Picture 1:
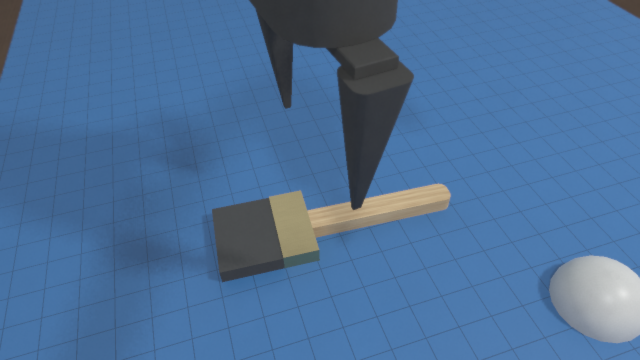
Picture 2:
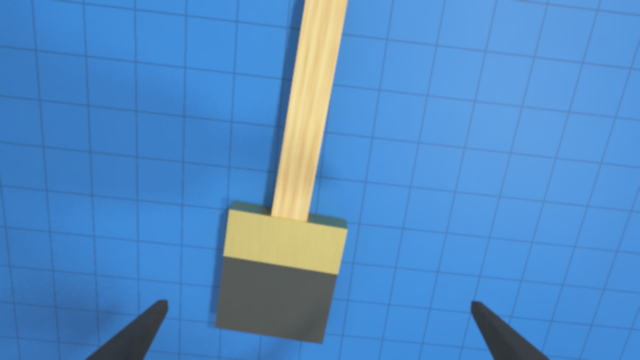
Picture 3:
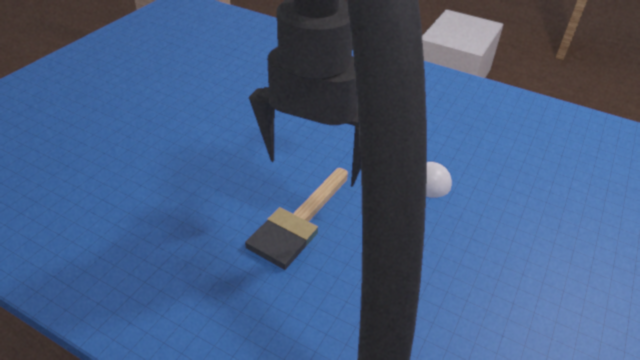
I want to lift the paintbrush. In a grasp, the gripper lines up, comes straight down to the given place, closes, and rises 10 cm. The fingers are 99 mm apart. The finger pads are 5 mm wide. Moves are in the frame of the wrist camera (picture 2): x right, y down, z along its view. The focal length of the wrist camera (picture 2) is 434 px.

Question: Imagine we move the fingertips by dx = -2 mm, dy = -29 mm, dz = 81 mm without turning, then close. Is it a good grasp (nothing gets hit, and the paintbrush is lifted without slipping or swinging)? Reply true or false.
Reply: true

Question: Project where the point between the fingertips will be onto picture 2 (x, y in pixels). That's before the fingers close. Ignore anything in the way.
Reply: [315, 203]

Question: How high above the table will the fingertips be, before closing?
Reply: 6 mm

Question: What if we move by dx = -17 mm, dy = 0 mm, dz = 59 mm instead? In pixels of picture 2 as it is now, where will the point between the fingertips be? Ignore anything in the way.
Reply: [283, 268]

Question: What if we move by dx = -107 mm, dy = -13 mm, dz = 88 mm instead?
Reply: [118, 232]

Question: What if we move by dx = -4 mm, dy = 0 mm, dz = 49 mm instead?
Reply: [310, 273]

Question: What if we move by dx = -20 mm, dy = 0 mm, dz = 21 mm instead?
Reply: [266, 289]

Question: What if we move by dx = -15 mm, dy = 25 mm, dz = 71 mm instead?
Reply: [288, 313]

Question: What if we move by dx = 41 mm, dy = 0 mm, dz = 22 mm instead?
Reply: [427, 288]

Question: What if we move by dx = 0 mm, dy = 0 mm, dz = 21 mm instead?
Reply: [319, 289]
